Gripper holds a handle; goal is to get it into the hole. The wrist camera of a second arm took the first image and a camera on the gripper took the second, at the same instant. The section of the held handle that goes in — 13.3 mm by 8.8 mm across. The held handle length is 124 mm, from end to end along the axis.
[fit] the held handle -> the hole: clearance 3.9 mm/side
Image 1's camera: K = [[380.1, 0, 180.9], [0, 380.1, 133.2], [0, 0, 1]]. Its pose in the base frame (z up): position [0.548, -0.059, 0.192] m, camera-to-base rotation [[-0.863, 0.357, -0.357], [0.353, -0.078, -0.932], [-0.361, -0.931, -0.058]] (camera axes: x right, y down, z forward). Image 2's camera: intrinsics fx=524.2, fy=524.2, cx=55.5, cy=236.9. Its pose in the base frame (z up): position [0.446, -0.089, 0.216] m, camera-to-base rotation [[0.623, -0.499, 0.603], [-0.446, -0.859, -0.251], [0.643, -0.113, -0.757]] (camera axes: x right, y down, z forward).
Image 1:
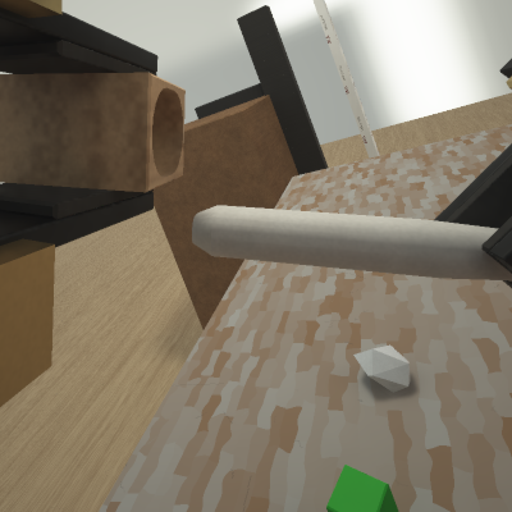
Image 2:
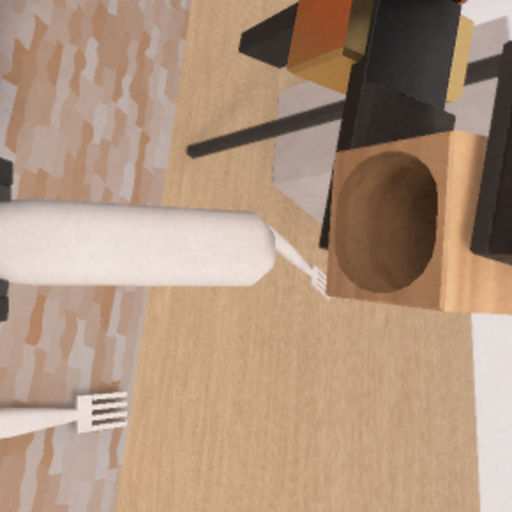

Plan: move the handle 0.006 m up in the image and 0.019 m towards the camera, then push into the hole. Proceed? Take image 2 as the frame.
No. Tilt the handle's rear end 3° up in the image, pivoting on its leading end. Then make that move, and guide it straight in.
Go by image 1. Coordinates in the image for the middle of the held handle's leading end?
x=195, y=227
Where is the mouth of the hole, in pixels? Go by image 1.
x=169, y=132
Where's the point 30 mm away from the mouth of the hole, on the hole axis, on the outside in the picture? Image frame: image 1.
x=337, y=137
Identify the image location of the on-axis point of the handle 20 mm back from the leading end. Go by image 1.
x=298, y=236
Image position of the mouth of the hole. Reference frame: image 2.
x=381, y=222
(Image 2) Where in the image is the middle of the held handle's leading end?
x=264, y=249
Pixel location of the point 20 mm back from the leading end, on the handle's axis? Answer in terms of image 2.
x=166, y=246
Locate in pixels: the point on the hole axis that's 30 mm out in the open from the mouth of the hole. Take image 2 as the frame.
x=208, y=201
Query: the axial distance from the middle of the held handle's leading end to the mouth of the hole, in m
0.004
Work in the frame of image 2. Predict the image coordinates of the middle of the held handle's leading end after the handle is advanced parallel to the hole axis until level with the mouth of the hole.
x=285, y=251
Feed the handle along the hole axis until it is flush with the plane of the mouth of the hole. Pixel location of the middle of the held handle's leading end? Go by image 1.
x=173, y=225
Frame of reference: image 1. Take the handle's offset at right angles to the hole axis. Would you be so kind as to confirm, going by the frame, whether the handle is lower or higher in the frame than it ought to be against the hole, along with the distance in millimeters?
Lower, 18 mm
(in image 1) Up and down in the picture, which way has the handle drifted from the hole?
Down
